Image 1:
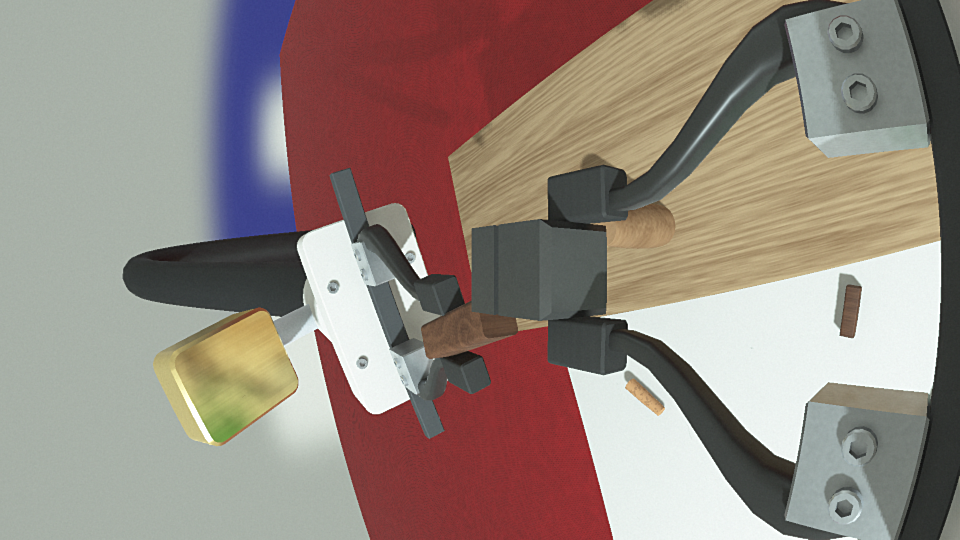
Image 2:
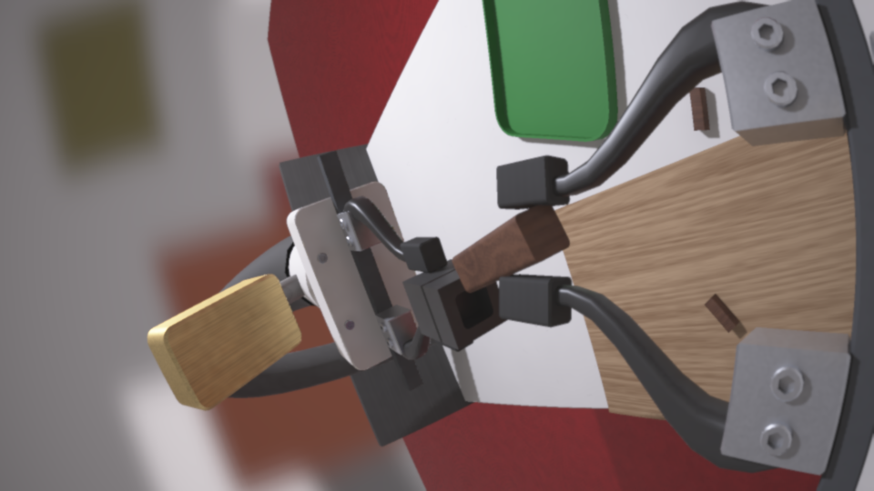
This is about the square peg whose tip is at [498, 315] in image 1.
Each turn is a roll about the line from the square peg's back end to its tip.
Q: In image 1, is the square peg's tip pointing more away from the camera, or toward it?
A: toward
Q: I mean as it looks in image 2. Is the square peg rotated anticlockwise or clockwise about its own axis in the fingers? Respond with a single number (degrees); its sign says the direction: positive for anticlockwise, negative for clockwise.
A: 19.5
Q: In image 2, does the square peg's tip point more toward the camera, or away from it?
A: away
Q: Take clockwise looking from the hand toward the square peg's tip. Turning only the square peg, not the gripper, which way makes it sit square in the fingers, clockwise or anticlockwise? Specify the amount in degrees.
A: 19.5 degrees clockwise
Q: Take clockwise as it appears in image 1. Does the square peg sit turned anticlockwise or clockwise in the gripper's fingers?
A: clockwise
